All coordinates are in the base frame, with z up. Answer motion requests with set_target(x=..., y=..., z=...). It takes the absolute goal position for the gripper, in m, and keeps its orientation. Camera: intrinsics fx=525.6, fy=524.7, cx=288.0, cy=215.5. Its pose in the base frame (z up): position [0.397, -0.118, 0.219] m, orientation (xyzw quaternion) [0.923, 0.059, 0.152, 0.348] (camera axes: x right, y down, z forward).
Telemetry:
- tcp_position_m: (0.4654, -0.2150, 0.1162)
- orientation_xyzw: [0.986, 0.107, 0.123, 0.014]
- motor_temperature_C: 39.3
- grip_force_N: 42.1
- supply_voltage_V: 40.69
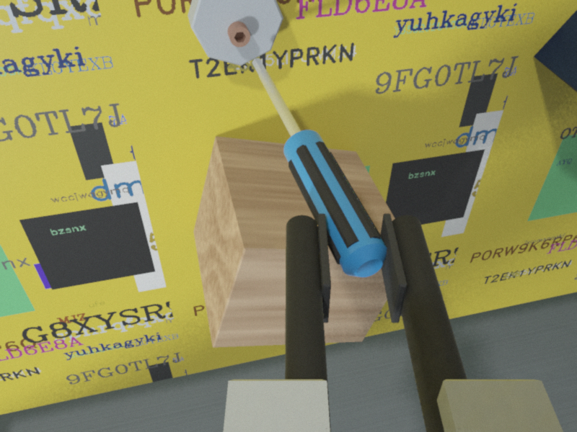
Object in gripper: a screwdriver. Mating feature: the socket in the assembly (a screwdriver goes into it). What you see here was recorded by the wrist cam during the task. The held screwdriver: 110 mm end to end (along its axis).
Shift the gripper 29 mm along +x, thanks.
set_target(x=0.4944, y=-0.2150, z=0.1162)
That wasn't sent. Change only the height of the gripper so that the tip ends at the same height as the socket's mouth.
set_target(x=0.4654, y=-0.2150, z=0.1101)
